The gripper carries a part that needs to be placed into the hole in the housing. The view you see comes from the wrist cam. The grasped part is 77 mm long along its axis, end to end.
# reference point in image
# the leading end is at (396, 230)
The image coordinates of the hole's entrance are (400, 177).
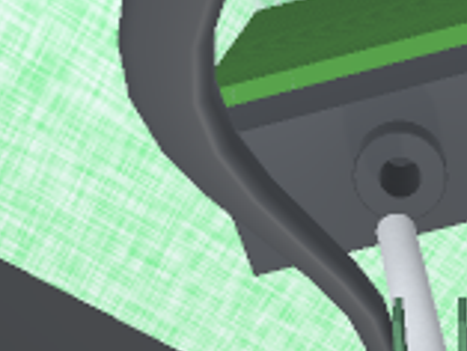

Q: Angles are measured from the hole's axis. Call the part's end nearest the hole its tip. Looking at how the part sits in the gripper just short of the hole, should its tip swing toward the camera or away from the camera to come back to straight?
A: Its tip should swing 10.6° away from the camera.

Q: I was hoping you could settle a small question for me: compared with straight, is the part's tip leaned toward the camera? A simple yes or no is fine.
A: Yes

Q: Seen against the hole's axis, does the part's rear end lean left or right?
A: Right

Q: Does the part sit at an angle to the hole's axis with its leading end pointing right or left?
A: Left

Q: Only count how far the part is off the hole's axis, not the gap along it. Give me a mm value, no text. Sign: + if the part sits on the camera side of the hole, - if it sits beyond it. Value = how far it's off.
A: -8.2

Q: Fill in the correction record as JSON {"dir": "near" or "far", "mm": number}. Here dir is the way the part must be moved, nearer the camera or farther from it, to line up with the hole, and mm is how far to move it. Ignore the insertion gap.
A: {"dir": "near", "mm": 8.2}

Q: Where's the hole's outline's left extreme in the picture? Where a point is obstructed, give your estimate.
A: (378, 176)

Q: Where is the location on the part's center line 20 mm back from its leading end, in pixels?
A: (408, 285)

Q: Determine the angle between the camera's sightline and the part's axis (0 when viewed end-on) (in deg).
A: 31.9

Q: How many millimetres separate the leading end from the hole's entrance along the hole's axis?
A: 9.1 mm

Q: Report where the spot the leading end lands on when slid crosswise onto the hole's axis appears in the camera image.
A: (399, 191)

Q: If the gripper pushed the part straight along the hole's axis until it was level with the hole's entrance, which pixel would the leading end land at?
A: (396, 215)
